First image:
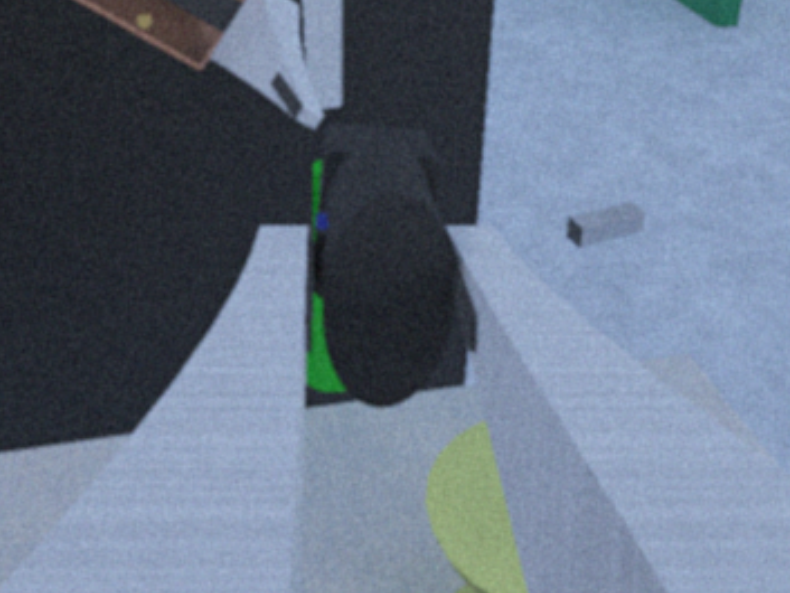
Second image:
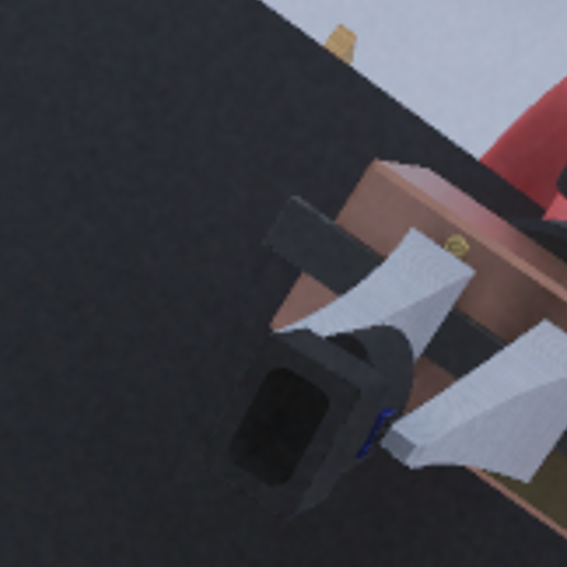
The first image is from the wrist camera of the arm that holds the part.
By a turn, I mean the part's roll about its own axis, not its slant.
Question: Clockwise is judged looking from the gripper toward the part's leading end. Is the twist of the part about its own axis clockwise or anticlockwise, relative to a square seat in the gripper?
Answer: clockwise
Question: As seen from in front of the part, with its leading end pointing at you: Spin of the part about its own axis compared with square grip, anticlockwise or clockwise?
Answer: anticlockwise
